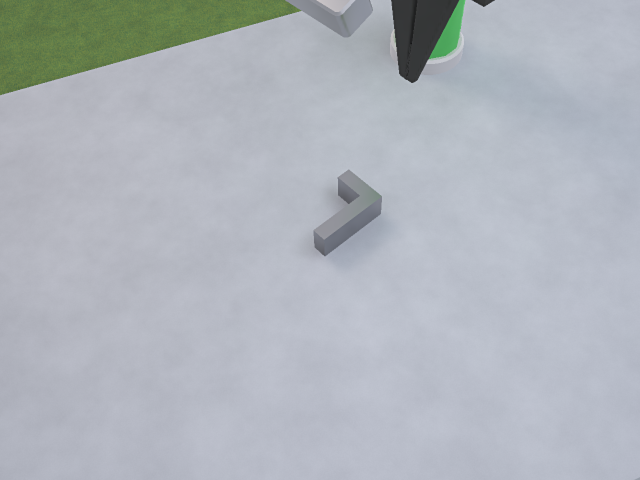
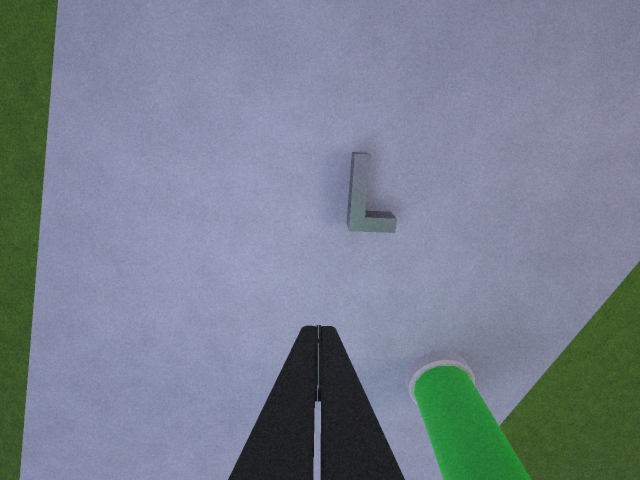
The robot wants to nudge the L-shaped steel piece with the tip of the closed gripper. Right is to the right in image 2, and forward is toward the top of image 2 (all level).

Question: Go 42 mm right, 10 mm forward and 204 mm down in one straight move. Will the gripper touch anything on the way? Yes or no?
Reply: Yes
